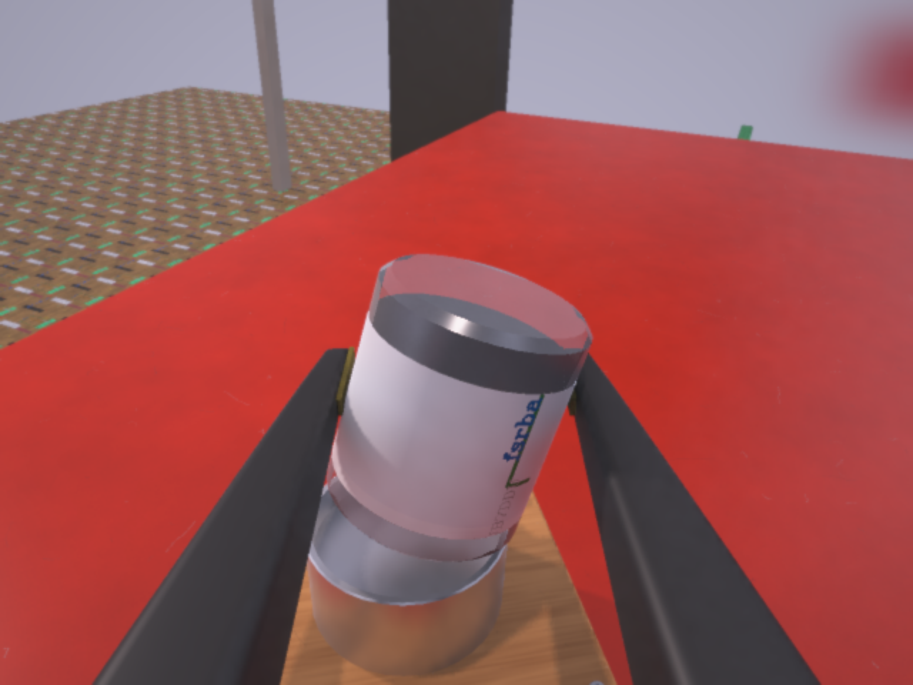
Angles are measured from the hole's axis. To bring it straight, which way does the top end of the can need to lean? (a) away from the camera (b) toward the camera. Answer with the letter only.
b

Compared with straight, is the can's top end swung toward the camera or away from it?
The top end is swung away from the camera.

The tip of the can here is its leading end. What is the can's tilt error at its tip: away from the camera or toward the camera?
The tip is off by 7° toward the camera.

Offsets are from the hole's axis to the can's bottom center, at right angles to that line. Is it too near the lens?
Yes

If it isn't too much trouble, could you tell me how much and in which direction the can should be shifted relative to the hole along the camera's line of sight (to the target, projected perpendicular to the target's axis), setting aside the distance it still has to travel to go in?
7.0 mm away from the camera

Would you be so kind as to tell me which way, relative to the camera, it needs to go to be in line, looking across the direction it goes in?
Away from the camera

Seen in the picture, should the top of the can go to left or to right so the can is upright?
left

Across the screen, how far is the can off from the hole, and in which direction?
3.5 mm to the right

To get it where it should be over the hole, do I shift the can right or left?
left

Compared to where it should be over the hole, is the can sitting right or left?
right
